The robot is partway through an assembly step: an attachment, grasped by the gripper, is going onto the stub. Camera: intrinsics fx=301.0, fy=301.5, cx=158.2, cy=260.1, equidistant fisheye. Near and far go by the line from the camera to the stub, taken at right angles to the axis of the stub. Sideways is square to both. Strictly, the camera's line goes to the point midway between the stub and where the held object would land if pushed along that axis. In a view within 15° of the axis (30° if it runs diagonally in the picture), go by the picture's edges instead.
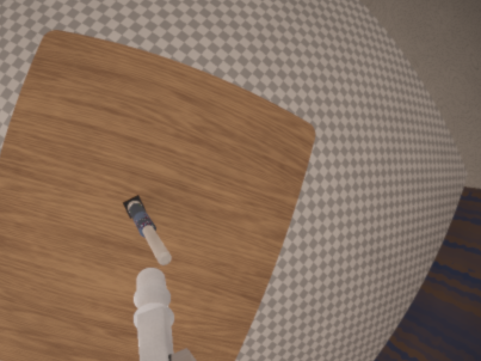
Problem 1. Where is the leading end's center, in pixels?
(150, 279)

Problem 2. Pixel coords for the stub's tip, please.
(165, 259)

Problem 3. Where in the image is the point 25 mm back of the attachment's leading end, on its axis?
(152, 305)

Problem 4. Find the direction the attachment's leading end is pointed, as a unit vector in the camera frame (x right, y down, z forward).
[-0.06, -0.47, 0.88]

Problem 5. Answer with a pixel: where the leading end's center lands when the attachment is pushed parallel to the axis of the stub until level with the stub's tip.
(147, 271)

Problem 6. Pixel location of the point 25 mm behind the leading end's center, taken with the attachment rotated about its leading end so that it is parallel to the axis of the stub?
(160, 302)

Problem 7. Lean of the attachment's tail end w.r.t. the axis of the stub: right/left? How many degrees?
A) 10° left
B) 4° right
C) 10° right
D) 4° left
A

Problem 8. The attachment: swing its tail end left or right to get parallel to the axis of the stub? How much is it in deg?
Right, 10°

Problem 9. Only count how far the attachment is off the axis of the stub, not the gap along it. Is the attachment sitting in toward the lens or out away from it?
out

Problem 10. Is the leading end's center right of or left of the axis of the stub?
Left

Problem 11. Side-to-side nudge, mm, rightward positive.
12.9 mm
